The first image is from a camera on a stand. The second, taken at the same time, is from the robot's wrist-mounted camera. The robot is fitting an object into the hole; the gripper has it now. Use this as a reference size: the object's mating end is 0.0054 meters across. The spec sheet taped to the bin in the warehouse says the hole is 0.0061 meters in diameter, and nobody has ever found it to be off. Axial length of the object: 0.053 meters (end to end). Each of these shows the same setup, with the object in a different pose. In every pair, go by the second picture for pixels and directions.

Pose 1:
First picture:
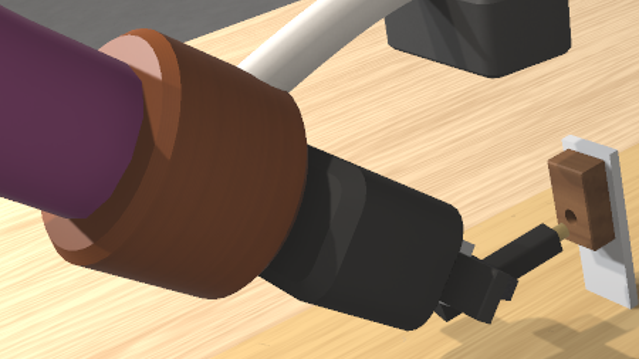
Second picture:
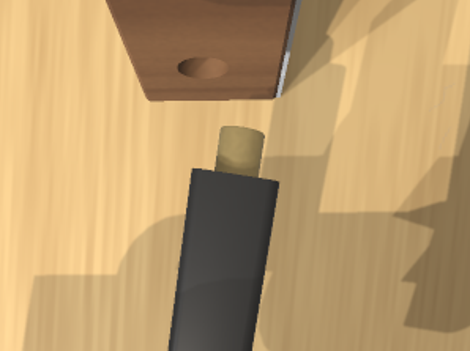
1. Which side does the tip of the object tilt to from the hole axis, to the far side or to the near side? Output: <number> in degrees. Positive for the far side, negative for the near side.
-7
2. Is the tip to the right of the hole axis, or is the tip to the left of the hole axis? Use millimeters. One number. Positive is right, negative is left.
4.6
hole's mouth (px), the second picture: [203, 68]
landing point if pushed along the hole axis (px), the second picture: [242, 67]

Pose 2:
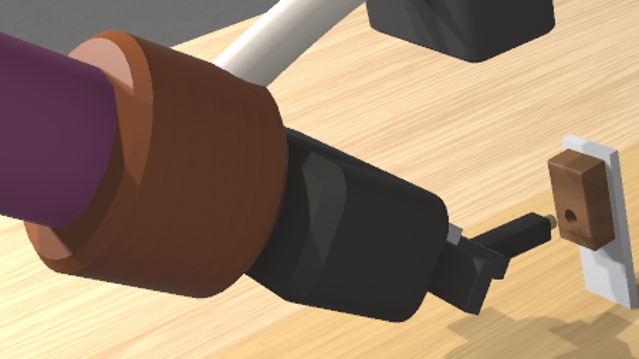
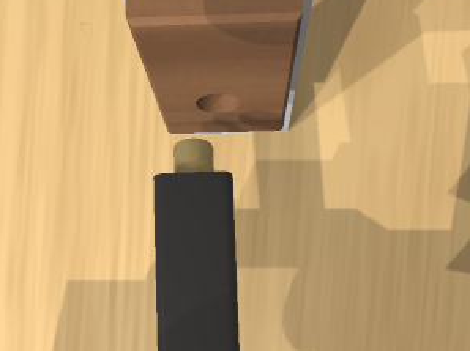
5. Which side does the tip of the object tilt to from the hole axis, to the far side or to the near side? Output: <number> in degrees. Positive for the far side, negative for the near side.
7
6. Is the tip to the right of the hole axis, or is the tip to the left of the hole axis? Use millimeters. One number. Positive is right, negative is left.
-3.5
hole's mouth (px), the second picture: [218, 103]
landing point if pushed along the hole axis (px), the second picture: [192, 103]

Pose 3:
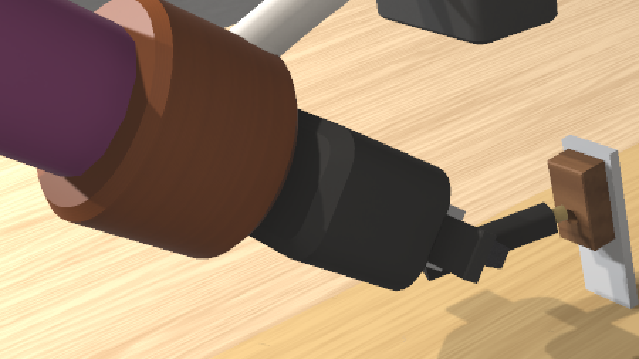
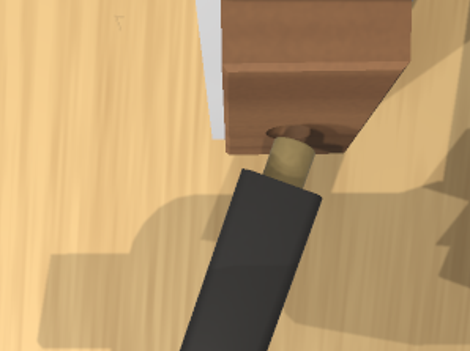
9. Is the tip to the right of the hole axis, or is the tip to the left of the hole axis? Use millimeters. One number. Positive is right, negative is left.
0.7
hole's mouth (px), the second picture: [289, 132]
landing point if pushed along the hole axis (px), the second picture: [295, 123]

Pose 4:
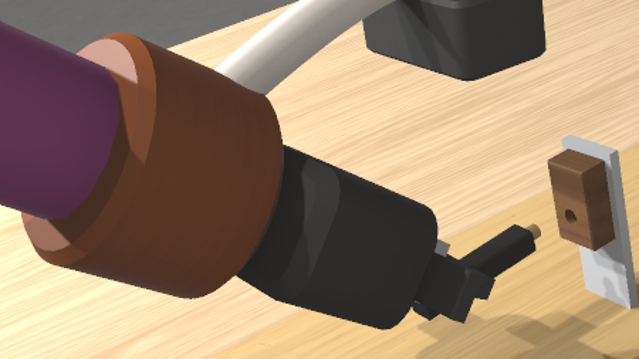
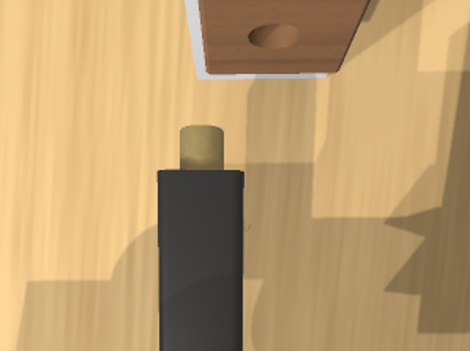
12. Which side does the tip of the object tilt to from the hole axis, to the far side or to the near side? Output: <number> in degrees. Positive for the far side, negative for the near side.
-3
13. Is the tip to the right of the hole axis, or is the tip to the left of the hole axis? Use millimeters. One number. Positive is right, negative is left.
-8.7
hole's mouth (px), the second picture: [274, 36]
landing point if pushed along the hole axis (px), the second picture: [200, 49]
